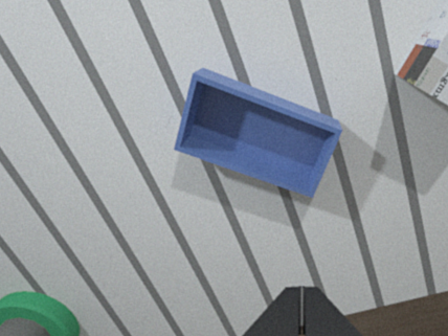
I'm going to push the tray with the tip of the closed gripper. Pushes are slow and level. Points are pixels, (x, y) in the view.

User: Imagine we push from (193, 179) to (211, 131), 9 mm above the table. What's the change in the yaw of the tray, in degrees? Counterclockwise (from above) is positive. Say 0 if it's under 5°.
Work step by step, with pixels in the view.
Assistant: In the view, it goes mostly up.
The center of mass is at (259, 132).
The push's line passes left of the center of mass.
Pushing up, left of the center of mass, turns it clockwise.
Answer: -20
